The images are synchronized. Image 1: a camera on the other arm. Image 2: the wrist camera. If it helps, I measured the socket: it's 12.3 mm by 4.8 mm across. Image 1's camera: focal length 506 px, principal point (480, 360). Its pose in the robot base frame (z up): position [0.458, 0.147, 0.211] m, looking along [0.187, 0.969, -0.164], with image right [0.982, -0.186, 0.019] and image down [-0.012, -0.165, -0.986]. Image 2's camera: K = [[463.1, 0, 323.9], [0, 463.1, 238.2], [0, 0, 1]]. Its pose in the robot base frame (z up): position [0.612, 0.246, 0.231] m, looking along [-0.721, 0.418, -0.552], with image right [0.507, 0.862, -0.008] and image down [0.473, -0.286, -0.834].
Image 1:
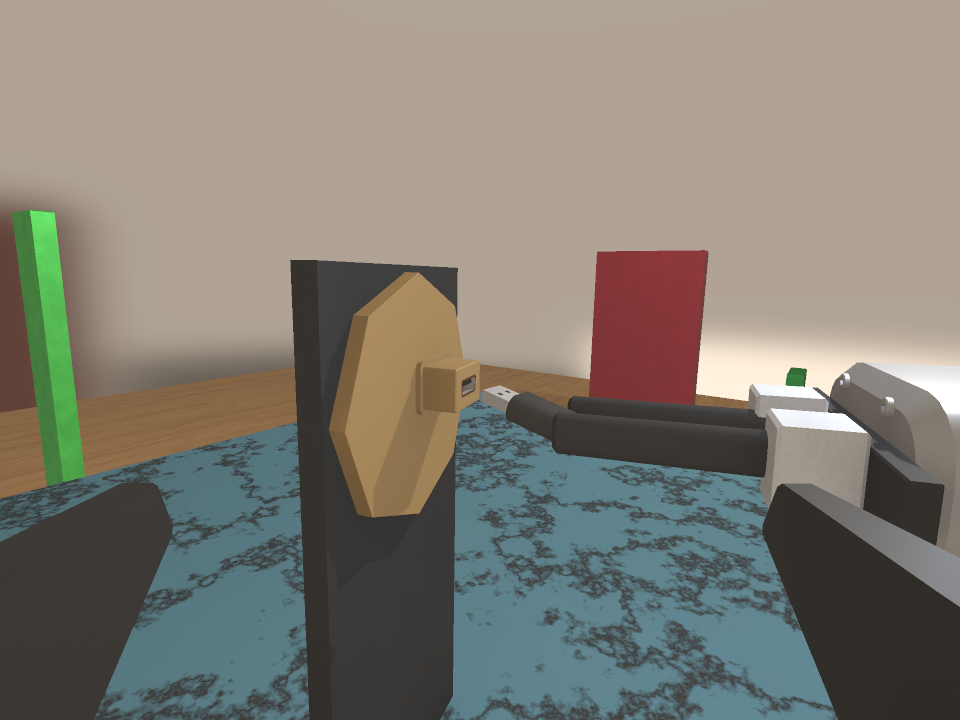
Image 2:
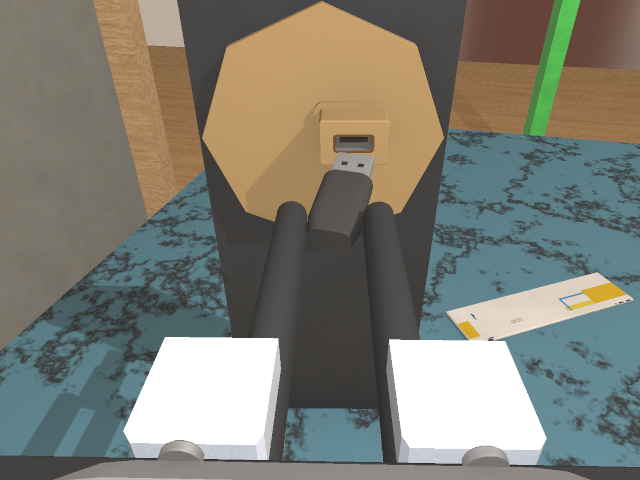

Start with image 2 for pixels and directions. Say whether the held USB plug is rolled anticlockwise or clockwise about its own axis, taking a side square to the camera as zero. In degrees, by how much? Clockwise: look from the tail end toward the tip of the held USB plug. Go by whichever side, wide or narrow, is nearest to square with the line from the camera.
14.3° anticlockwise

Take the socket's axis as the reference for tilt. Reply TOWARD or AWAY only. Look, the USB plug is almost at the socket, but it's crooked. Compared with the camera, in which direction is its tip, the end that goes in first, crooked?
TOWARD

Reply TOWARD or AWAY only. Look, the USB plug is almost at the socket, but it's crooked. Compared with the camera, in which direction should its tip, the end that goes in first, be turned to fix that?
AWAY

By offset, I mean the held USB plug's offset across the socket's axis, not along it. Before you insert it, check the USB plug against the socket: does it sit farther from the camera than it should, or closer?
Farther

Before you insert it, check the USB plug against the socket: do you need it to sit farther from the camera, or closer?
Closer

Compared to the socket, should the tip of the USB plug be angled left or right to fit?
Left.
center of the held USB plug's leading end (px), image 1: (489, 392)
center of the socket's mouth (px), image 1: (468, 385)
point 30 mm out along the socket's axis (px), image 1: (547, 393)
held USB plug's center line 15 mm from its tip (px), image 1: (524, 408)
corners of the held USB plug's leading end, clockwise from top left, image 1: (482, 389), (499, 384), (497, 395), (479, 401)
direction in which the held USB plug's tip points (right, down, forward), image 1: [-0.80, -0.33, 0.50]
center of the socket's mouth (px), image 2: (353, 143)
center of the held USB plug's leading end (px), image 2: (356, 159)
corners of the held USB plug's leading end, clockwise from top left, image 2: (338, 151), (374, 155), (374, 166), (338, 162)
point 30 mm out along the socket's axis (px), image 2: (357, 183)
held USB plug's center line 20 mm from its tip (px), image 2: (342, 199)
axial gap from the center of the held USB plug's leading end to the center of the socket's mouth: 8 mm
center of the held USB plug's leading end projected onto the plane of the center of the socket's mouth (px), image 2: (355, 149)
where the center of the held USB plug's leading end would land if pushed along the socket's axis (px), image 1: (469, 390)

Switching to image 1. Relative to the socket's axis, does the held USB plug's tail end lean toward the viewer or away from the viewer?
toward

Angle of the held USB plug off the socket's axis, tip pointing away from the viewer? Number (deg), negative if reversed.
10.3

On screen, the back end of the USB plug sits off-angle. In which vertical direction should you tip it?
Up

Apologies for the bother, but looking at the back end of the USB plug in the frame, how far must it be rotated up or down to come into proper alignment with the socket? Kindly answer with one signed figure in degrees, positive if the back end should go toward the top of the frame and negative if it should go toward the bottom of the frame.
+16.3°
